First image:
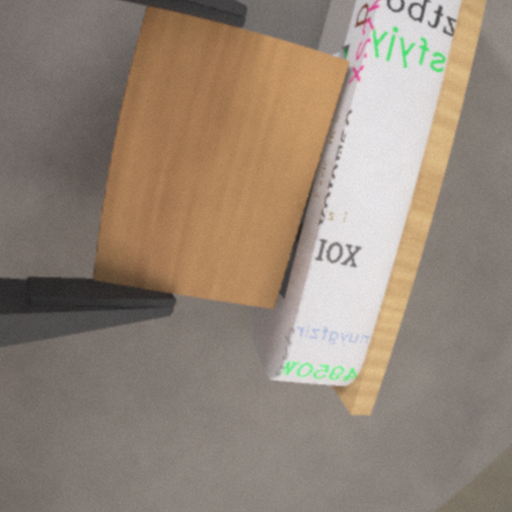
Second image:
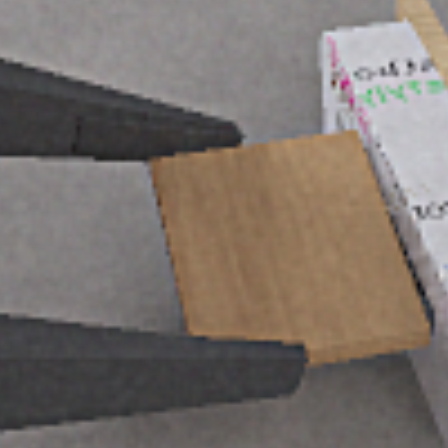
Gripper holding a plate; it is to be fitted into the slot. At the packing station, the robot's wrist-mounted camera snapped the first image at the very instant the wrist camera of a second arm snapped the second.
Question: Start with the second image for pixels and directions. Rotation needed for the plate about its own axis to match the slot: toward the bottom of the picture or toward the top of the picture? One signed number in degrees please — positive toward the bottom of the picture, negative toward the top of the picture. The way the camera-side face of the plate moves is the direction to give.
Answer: -8

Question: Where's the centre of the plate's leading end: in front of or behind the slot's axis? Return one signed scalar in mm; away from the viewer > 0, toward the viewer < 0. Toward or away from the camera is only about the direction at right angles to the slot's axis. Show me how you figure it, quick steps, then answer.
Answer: The second image: leading end at [392, 231], slot at [394, 234]
The first image: leading end at [307, 189], slot at [312, 171]
Let g be the gap along the axis, d the offset away from the second image's camera, and s the offset downward in the second image
s ≈ -0.7 mm
In the second image it looks 0.3 mm out along the axis: 0.98 g + 0.19 d = 0.3
In the first image it looks 4.1 mm across the axis (down is positive): -0.84 d + 0.54 s = 4.1
Solving: g = 1.3 mm, d = -5.3 mm
Final answer: -5.3
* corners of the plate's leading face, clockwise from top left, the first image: [344, 60], [350, 61], [274, 309], [271, 300]
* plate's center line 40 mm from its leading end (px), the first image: [126, 150]
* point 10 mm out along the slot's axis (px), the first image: [271, 161]
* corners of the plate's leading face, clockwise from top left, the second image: [357, 129], [431, 329], [430, 345], [357, 145]
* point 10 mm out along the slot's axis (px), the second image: [344, 242]
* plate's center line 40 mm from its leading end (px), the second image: [186, 263]
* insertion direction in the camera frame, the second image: [0.97, -0.17, 0.19]
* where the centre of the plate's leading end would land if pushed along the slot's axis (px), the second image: [398, 230]
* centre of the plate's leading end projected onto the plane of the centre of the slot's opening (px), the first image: [313, 190]

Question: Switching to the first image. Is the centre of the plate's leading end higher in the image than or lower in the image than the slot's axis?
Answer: lower

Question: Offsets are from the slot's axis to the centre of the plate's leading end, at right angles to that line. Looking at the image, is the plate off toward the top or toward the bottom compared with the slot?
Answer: It's off toward the bottom of the image.
